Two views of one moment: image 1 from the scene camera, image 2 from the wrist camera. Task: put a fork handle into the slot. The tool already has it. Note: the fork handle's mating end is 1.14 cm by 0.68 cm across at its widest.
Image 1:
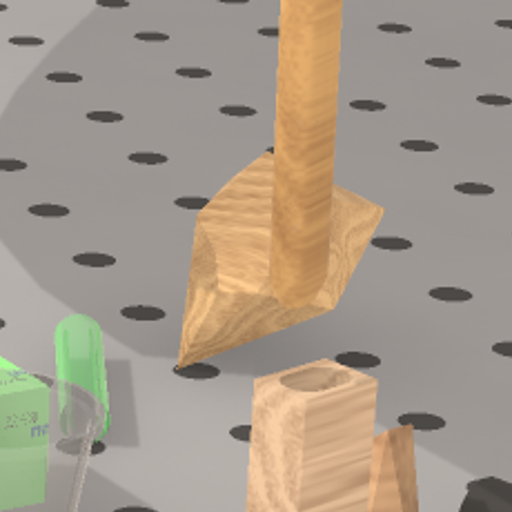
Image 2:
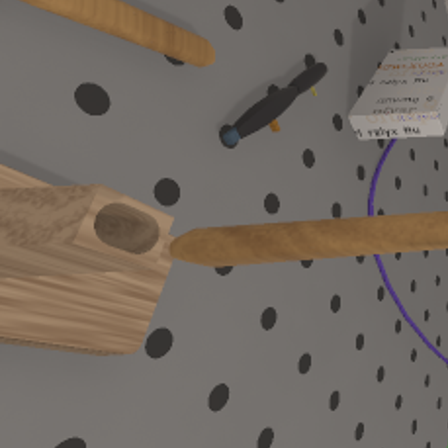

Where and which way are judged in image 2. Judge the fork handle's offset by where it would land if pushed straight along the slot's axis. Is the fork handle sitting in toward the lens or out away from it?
in
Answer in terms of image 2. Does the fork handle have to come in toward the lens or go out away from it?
out
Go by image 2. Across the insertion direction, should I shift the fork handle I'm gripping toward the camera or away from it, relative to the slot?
I should shift it away from the camera.
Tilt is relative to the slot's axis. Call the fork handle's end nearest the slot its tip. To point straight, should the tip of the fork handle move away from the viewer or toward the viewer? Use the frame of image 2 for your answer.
away
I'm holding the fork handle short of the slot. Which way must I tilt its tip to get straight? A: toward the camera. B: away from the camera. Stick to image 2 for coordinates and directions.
B
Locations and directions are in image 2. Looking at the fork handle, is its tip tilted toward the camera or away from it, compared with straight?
toward
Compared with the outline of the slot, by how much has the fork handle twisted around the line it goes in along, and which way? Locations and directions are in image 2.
Anticlockwise, 8.9°.
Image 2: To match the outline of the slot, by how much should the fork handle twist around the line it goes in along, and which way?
Clockwise, 8.9°.
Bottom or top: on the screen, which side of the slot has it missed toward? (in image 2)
bottom
